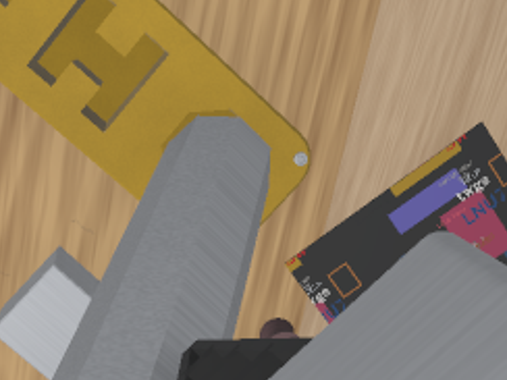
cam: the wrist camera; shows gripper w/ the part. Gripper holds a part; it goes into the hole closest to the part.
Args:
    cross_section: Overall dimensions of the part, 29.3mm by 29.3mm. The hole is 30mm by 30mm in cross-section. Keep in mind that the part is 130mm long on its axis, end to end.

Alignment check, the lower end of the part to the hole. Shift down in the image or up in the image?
Down
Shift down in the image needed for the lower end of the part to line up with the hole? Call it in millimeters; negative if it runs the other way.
1.1
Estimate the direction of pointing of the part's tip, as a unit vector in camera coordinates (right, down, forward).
[0.24, -0.59, 0.77]
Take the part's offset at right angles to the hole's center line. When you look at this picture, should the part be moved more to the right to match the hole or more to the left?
left
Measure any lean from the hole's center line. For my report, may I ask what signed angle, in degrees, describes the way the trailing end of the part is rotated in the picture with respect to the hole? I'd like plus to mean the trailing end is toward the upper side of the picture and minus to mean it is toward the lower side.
-17°
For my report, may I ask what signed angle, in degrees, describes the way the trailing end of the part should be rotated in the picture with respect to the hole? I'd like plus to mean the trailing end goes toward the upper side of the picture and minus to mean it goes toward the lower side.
+17°
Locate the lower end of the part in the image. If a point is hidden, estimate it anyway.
(219, 163)
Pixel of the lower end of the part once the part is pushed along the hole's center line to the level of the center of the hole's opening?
(215, 158)
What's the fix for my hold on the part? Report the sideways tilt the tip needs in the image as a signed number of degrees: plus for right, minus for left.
-14°
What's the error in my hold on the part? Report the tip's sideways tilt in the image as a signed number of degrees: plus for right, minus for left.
14°
